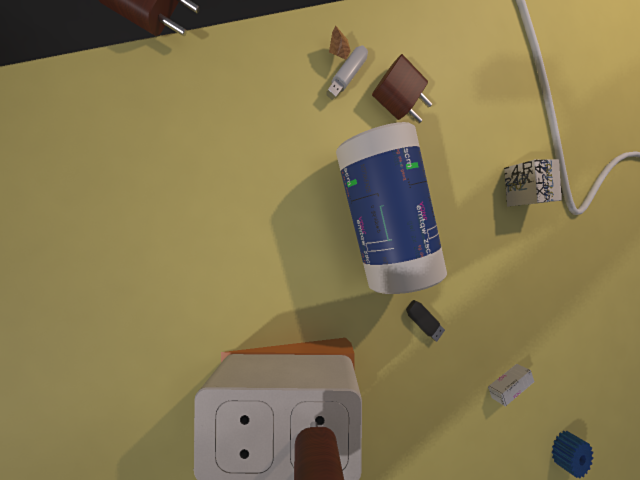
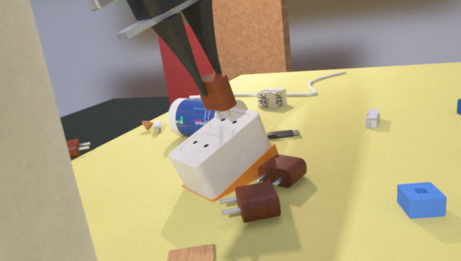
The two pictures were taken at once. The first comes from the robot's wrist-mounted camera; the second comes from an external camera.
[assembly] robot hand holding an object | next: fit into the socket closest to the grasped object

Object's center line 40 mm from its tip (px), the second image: (212,85)
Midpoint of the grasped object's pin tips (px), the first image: (313,442)

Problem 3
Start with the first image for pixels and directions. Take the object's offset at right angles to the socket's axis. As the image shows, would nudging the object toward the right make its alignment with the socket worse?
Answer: No
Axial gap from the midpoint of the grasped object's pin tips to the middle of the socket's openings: 3.3 mm
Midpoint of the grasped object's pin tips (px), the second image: (225,120)
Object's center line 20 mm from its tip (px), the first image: (316,475)
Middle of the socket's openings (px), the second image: (228,120)
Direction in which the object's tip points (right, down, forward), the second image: [0.32, 0.86, 0.40]

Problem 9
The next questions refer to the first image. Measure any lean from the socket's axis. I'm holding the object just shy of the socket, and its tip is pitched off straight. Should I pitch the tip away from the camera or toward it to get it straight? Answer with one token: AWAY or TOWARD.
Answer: TOWARD

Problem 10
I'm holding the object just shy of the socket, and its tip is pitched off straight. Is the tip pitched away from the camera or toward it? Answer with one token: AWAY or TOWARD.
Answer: AWAY

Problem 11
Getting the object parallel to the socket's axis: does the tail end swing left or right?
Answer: Left
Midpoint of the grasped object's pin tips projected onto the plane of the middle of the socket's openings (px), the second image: (227,122)
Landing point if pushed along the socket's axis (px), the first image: (313,438)
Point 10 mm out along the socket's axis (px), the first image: (319,452)
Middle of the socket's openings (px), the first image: (319,437)
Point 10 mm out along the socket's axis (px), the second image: (225,113)
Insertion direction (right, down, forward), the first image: [0.00, 0.00, 1.00]
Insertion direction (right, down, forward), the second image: [0.35, 0.81, 0.47]

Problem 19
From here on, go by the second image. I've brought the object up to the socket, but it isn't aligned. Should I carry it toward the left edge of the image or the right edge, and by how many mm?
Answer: The right edge, 2.6 mm

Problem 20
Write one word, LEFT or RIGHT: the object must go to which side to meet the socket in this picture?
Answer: RIGHT
